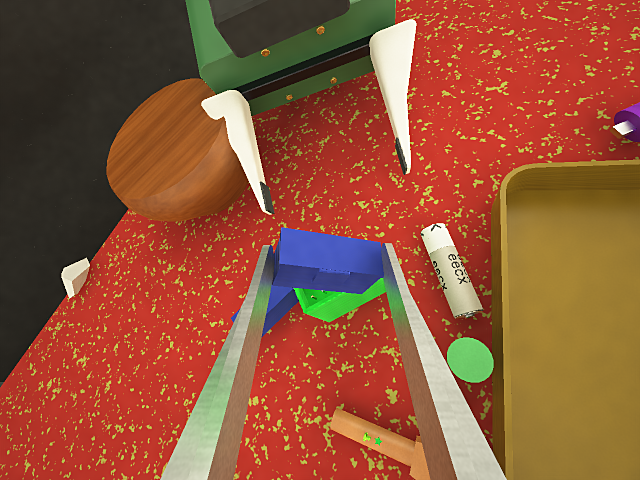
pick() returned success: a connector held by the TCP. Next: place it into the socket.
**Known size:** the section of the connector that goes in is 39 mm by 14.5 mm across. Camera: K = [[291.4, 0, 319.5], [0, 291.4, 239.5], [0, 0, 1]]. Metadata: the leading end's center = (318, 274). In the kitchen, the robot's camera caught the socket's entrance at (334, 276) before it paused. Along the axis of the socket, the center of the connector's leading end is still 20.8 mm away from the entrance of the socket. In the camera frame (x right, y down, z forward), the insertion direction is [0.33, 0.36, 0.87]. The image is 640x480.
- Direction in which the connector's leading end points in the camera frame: [-0.30, 0.51, 0.81]

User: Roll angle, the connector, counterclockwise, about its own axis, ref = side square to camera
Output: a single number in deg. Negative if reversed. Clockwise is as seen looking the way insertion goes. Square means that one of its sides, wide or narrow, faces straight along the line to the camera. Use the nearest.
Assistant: 33

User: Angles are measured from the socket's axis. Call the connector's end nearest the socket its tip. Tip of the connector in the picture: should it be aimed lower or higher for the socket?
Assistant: higher

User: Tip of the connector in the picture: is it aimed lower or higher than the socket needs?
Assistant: lower
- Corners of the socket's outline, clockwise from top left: (295, 282), (362, 244), (377, 269), (306, 308)

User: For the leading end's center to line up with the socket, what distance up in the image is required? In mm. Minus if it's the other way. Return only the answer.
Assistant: 4.5

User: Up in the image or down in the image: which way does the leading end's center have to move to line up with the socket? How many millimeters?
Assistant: Up, 4.5 mm

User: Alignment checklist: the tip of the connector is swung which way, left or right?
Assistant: left
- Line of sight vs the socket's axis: 22 degrees
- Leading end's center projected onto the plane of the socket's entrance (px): (332, 285)

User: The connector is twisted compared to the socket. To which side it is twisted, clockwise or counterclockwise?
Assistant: Clockwise

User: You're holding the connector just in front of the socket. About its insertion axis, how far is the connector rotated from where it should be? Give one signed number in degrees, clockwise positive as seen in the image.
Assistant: +23°
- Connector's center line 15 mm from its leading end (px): (329, 258)
